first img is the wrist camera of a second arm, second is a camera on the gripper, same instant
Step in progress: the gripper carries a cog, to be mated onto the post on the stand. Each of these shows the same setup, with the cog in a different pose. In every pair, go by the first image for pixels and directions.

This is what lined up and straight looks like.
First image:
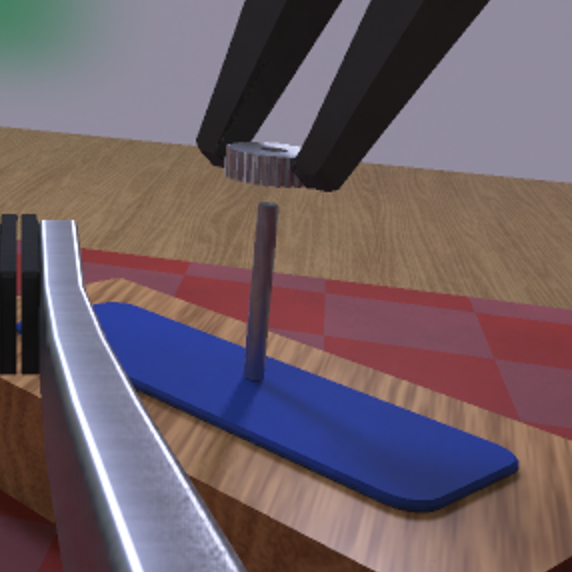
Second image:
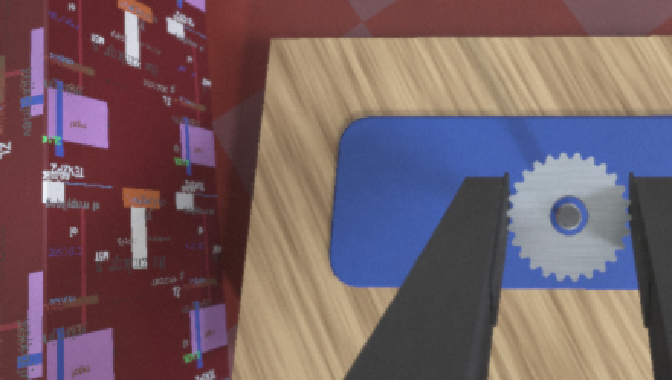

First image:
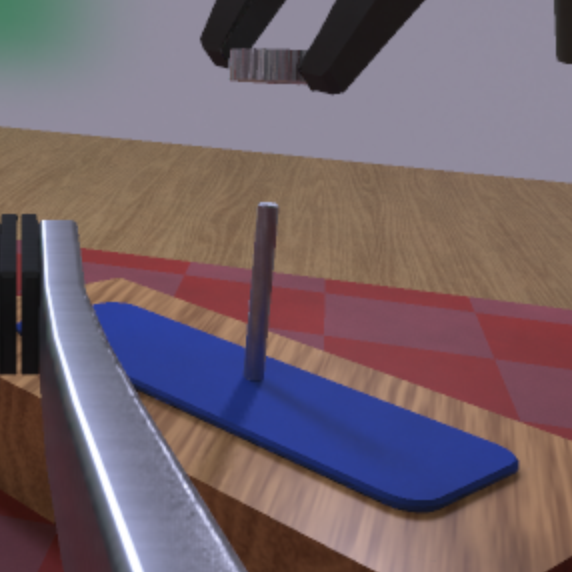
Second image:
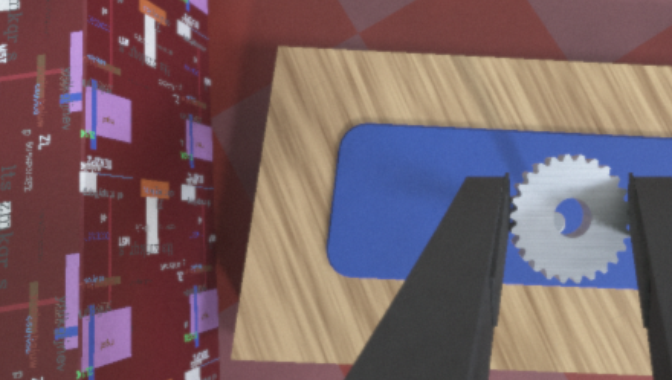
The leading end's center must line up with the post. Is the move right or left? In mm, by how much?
0.8 mm right

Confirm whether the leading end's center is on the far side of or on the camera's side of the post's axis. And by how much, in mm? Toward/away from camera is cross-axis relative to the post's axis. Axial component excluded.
1.0 mm to the camera's side

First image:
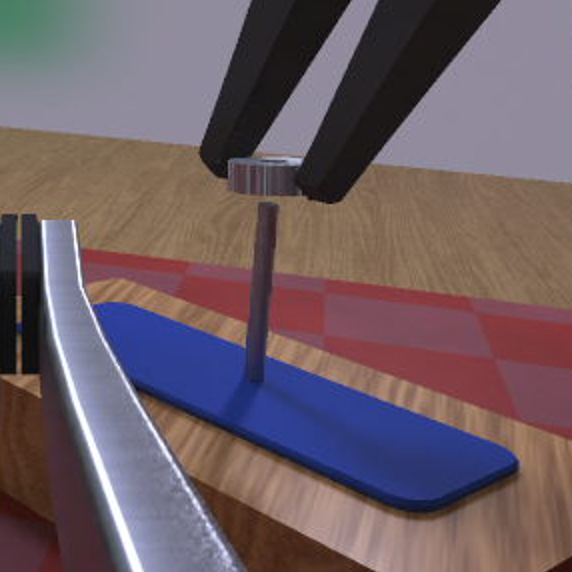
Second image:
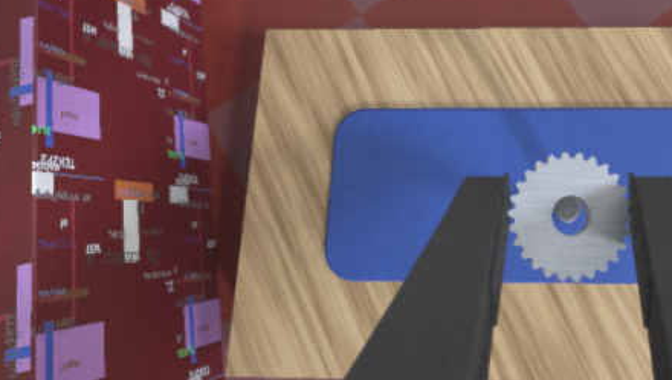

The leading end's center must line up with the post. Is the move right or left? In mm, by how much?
1.0 mm left

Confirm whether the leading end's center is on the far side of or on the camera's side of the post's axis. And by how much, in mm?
1.4 mm to the far side

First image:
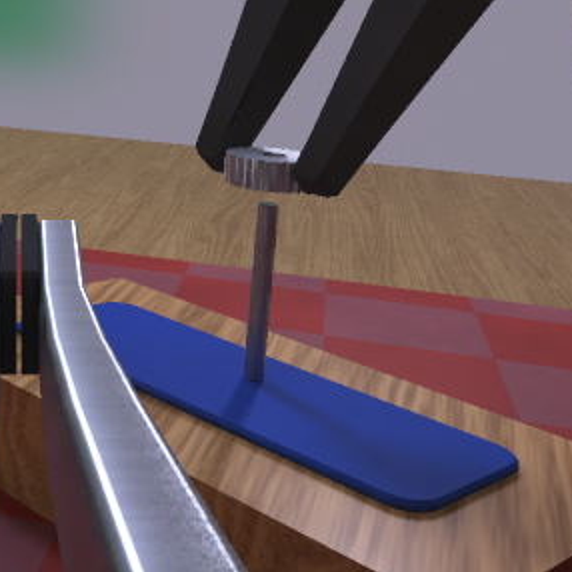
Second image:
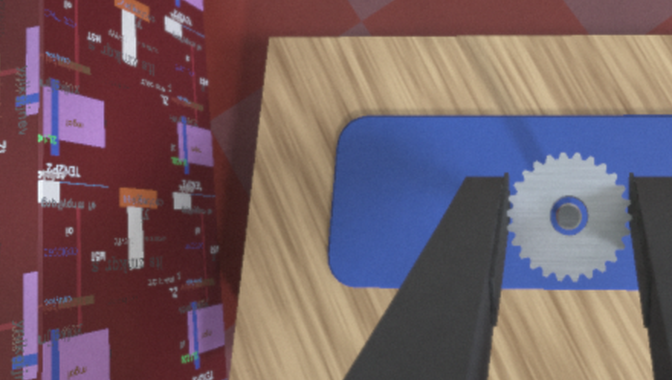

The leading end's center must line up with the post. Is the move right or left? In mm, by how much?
0.0 mm

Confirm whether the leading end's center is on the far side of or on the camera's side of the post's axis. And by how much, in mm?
0.0 mm

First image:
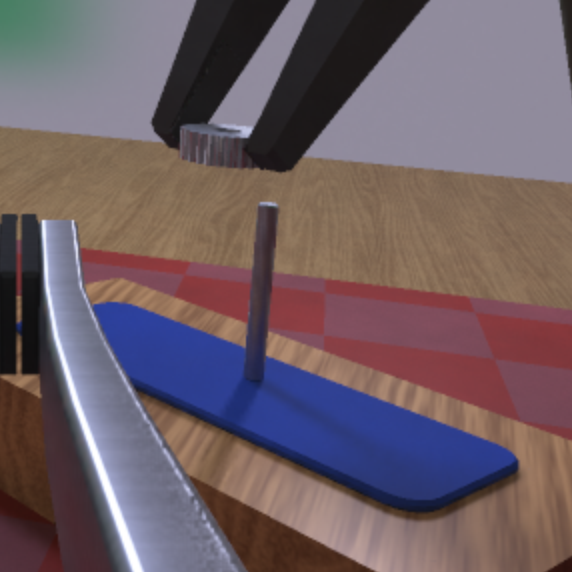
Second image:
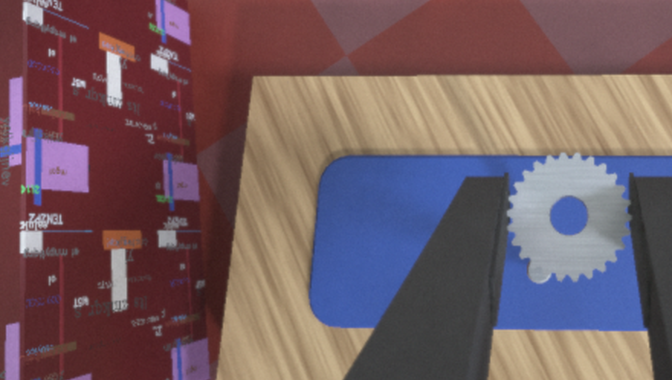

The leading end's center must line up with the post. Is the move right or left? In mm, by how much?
11.3 mm right

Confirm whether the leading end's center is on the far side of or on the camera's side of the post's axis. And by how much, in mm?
4.3 mm to the camera's side

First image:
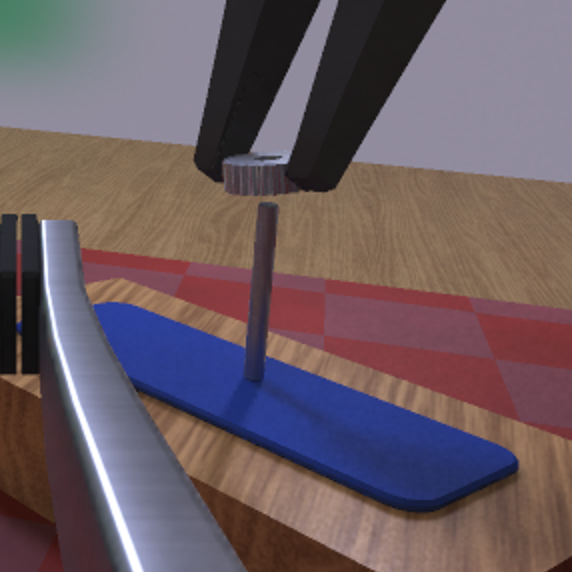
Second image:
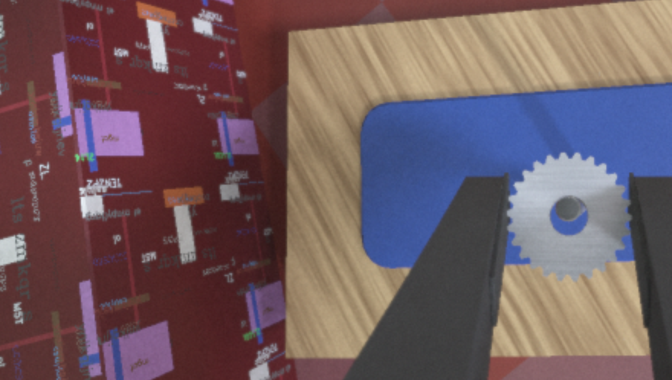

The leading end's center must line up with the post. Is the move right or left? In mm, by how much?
0.2 mm left

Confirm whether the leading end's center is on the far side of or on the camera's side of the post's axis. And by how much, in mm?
1.3 mm to the far side
